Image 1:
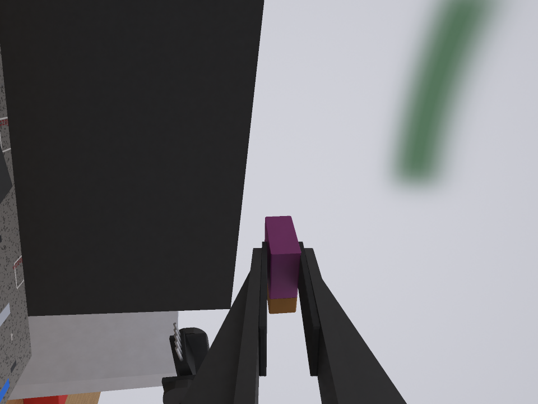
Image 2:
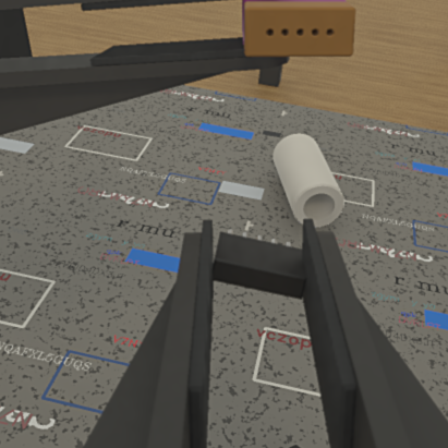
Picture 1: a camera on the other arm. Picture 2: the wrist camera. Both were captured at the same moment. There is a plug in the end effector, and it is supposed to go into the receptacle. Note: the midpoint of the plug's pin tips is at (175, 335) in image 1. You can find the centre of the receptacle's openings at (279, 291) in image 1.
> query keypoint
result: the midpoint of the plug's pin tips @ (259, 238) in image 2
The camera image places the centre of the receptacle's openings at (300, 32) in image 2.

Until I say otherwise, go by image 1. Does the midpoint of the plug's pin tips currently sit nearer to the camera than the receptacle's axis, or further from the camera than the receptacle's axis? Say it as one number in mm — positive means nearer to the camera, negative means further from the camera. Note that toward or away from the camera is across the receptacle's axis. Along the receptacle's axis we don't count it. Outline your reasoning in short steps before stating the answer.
Image 1: leading end at (175, 335), receptacle at (279, 291)
Image 2: leading end at (259, 238), receptacle at (300, 32)
Let g be the gap along the axis, d the offset away from image 1's camera, and s the offset to the right in image 1
s ≈ -34.2 mm
In image 1 it looks 15.3 mm out along the axis: 0.7 g - 0.7 d - 0.15 s = 15.3
In image 2 it looks -23.3 mm across the axis (right is positive): 0.83 d + 0.55 s = -23.3
Solving: g = 9.1 mm, d = -5.4 mm
Final answer: 5.4

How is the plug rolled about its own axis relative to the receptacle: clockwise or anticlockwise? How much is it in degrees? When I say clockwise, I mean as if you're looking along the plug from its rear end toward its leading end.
12 deg clockwise

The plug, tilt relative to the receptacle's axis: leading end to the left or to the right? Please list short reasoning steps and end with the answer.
Leading end at (175, 335)
10 mm back along its center line: (183, 355)
If it were straight, that would be at (179, 354)
The difference has a component of 5.2 px to the right
At about 3.09 px/mm, that's 5.2 / 3.09 = 1.7 mm
Its rear end leans asin(1.7 / 10) = 10° that way, so its leading end points to the left
Final answer: Left

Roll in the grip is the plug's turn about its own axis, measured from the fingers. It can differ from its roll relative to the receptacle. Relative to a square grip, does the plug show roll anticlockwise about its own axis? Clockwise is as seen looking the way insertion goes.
No

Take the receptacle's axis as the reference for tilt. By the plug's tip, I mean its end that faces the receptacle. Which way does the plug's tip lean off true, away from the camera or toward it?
Away

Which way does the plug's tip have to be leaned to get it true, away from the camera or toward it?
Toward
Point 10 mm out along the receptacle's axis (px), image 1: (278, 312)
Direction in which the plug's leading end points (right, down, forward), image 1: [-0.16, -0.87, -0.47]
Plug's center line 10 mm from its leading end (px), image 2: (258, 258)
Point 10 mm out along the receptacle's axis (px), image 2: (307, 44)
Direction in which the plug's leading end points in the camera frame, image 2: [0.03, -0.16, 0.99]
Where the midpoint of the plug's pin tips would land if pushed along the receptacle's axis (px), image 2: (256, 214)
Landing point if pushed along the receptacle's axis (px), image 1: (171, 315)
